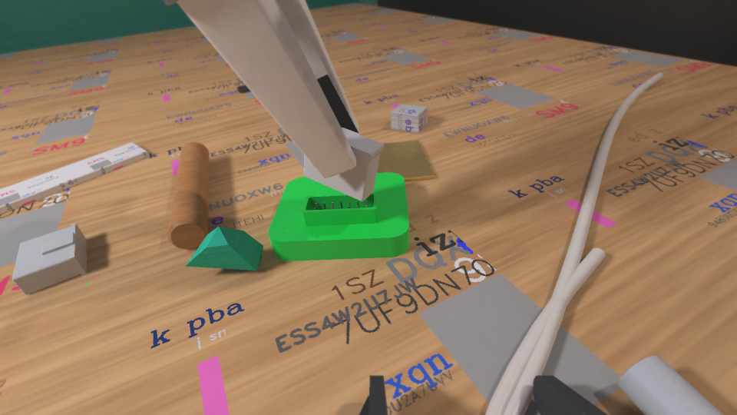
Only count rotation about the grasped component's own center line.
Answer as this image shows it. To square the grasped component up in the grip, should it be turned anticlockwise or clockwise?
Anticlockwise

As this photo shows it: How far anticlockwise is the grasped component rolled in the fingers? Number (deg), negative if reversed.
-28
